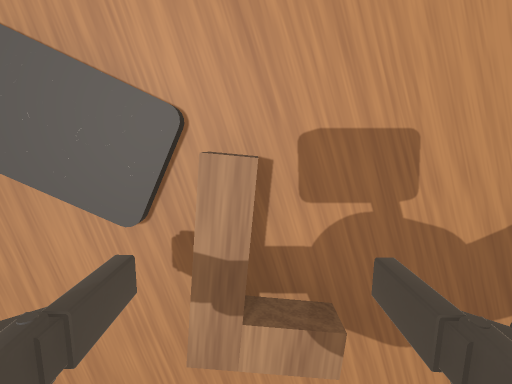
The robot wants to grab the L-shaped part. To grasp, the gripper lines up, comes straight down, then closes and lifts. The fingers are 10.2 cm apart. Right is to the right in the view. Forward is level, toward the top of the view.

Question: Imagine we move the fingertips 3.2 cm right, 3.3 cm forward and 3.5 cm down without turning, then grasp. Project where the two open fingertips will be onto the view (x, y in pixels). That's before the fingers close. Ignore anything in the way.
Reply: (219, 186) and (408, 188)

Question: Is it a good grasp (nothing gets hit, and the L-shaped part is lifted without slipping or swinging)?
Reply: No.

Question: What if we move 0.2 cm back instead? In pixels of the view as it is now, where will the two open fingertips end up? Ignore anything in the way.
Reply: (136, 279) and (372, 282)
